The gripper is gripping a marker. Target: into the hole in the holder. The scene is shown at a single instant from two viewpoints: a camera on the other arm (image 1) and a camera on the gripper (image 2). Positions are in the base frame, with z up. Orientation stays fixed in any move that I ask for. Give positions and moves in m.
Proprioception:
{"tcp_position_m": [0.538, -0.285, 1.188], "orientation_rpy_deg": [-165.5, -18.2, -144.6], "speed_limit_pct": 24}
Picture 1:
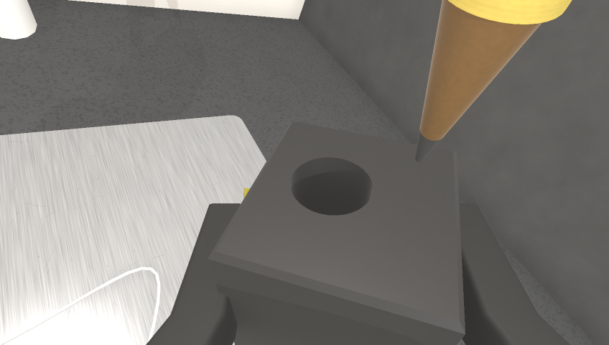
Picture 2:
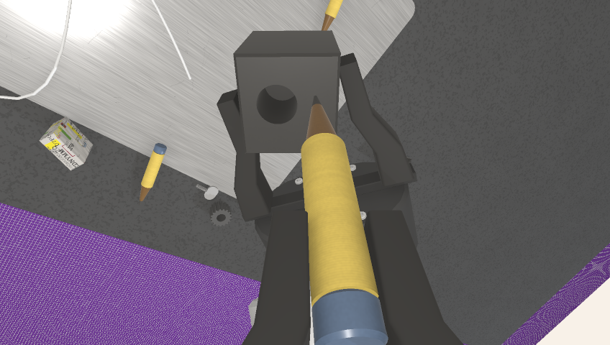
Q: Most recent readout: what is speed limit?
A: 24%
